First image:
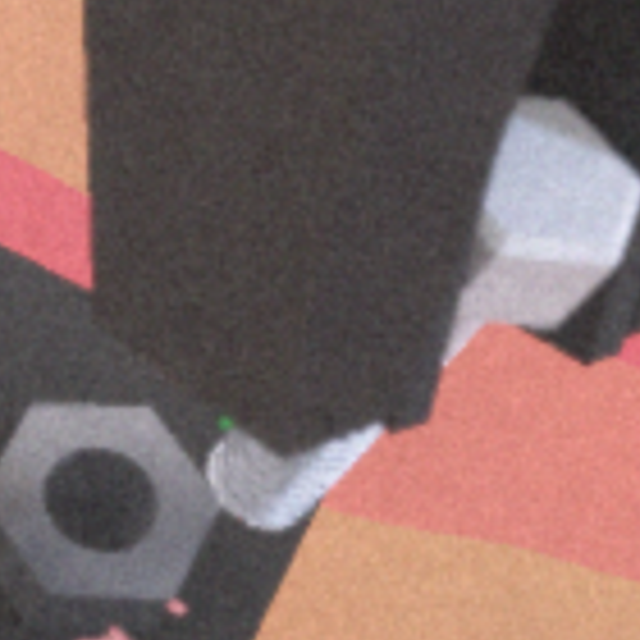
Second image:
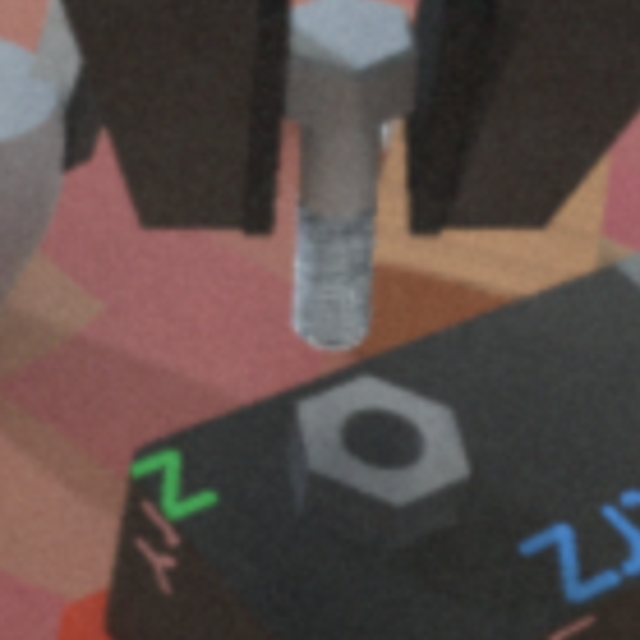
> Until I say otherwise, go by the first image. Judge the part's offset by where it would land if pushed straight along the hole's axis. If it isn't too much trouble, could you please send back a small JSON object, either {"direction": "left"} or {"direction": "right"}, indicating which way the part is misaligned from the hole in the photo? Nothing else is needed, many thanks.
{"direction": "right"}
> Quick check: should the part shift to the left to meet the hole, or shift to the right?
It should shift to the left.
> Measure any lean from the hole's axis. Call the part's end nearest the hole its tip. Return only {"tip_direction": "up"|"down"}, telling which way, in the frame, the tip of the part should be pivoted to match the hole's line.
{"tip_direction": "up"}
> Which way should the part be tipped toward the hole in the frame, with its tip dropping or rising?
rising
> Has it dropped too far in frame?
Yes
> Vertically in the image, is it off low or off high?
Low
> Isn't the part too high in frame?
No
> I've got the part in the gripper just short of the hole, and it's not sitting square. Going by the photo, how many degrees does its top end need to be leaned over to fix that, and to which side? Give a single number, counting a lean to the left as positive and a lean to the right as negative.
6.4°
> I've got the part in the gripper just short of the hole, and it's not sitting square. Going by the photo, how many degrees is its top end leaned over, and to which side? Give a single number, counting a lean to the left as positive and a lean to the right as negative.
-6.4°
